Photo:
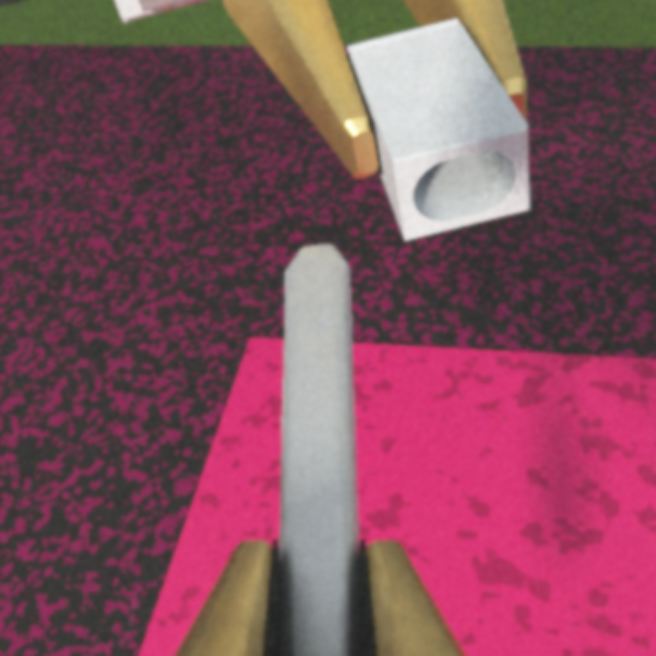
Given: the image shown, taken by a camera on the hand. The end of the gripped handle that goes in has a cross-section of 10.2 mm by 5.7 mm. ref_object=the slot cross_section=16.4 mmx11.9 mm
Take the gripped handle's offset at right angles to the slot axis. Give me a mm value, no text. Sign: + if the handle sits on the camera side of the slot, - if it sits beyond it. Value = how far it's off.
-1.7
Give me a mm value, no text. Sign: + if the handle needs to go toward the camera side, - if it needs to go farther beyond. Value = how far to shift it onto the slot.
1.7
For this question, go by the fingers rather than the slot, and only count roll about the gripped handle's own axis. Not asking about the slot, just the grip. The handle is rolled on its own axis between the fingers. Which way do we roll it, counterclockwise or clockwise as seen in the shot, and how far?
Clockwise, 11°
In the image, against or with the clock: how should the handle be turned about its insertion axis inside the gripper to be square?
with the clock
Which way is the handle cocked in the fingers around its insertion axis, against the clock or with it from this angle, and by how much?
Against the clock, 11°
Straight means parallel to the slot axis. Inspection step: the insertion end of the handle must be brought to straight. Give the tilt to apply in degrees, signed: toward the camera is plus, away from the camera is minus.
-8°
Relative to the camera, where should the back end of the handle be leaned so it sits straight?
Toward the camera
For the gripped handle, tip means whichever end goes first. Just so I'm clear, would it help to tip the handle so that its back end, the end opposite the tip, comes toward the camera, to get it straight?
Yes
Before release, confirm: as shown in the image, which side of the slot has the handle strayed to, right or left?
Left
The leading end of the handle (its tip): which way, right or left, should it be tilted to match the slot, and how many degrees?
Left, 11°
